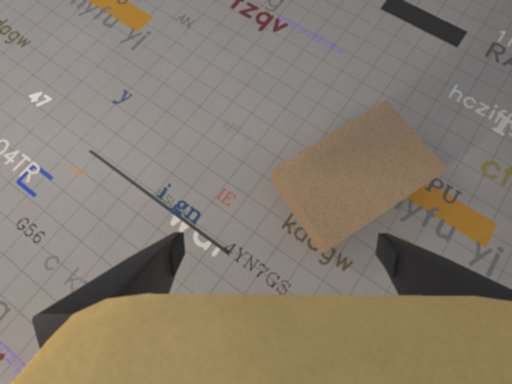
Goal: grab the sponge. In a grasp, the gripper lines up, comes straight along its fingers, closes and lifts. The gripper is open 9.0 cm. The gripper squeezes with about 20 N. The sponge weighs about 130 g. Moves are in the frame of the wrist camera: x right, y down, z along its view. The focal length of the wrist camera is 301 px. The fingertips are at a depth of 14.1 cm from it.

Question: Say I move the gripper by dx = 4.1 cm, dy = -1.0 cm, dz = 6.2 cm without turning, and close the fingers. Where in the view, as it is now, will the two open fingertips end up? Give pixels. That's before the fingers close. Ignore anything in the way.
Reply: (267, 213) and (400, 213)

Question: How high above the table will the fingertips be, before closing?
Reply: 1.5 cm

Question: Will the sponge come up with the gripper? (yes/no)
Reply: no

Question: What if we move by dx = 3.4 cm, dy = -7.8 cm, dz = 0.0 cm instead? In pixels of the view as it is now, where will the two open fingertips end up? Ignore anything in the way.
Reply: (256, 77) and (448, 77)

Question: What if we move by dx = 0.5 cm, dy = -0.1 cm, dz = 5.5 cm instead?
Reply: (212, 227) and (350, 228)
